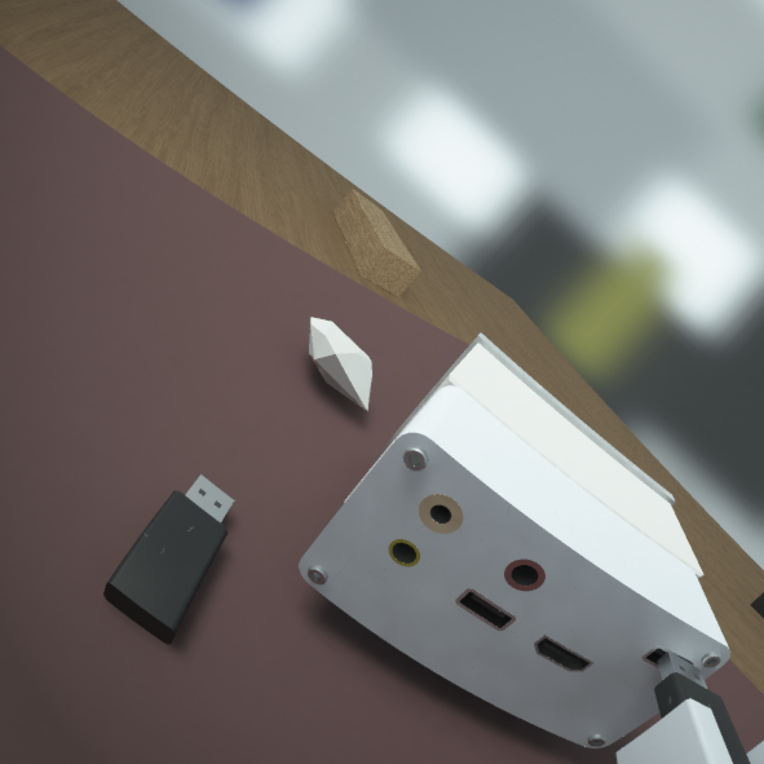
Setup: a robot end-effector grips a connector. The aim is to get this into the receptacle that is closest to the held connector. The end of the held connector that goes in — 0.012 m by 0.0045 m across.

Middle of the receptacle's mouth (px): [668, 661]
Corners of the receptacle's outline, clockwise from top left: [644, 657], [658, 647], [690, 664], [677, 674]
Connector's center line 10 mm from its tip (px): [686, 688]
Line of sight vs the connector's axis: 40°
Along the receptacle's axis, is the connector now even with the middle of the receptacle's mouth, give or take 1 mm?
Yes
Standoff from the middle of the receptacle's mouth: 1.0 mm
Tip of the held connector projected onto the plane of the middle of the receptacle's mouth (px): [677, 663]
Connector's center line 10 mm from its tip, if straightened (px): [687, 692]
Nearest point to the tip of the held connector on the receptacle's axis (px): [668, 663]
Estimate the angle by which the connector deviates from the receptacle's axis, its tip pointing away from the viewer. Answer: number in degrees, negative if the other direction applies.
+8
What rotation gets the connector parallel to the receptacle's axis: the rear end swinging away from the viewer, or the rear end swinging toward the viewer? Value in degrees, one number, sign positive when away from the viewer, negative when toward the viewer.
+8
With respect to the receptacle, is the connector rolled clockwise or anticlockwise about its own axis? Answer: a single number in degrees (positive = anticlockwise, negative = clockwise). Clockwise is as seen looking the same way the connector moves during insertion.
0
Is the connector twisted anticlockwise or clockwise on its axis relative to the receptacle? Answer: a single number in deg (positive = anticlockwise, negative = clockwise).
0
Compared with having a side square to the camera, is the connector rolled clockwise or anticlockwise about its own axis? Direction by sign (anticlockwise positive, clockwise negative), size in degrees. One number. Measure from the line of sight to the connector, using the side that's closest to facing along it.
+31
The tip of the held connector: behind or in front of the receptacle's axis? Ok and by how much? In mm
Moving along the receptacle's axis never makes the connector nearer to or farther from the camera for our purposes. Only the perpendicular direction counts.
1.7 mm behind
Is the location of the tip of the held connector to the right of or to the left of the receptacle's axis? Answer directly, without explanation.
Right
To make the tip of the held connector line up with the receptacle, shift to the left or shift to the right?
Left
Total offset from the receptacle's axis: 2.9 mm
